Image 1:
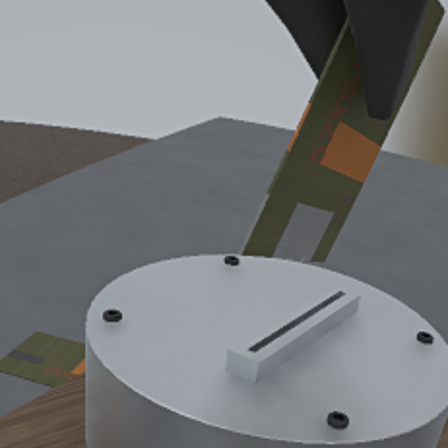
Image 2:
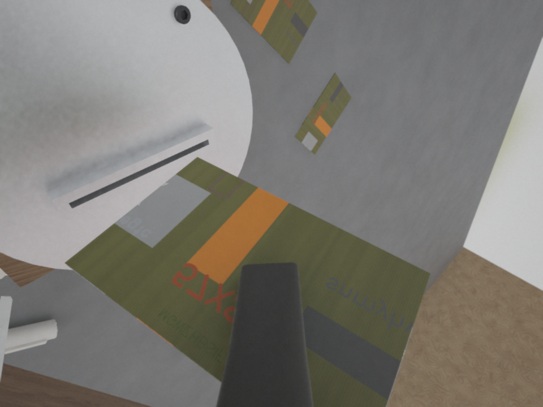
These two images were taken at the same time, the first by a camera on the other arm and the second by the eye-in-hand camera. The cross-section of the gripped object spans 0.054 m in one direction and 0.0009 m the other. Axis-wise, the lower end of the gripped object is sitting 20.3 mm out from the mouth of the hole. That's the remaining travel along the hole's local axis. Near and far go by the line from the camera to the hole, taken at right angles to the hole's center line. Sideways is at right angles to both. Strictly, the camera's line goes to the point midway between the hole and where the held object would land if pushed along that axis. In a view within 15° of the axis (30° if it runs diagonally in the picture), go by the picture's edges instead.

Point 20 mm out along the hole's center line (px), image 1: (313, 254)
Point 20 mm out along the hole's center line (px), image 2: (170, 194)
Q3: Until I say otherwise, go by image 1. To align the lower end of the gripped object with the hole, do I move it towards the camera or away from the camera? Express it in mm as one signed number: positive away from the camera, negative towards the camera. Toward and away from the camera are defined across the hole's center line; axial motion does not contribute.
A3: 7.6
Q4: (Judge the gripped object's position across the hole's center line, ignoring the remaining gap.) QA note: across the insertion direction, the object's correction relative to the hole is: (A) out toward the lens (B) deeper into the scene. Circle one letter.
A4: B
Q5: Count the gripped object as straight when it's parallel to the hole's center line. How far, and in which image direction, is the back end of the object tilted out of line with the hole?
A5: 16.7° to the right
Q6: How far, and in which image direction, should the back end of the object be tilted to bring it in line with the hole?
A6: 16.7° to the left
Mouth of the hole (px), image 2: (146, 170)
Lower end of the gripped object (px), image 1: (286, 258)
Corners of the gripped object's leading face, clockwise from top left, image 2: (68, 258), (194, 158), (194, 160), (69, 260)
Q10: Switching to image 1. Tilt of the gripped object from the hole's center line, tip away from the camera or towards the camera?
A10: Towards
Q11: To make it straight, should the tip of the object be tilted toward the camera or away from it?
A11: The tip should be tilted 11.5° away from the camera.
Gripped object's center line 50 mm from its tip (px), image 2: (273, 281)
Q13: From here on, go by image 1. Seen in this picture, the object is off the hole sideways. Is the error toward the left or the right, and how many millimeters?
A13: Toward the left, 6.9 mm
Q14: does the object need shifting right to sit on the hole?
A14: yes
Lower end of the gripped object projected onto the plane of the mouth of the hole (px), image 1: (276, 325)
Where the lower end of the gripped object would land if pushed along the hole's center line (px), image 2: (118, 175)
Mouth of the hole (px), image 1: (302, 318)
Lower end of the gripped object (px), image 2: (140, 202)
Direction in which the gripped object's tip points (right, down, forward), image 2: [-0.85, -0.43, 0.31]
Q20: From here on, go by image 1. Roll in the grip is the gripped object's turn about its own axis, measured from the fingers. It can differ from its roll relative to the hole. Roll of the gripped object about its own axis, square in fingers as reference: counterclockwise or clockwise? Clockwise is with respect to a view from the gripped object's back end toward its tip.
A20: Counterclockwise
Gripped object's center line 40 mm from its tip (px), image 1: (351, 124)
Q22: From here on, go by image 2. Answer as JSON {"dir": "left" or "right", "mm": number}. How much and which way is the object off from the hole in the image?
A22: {"dir": "left", "mm": 8.7}
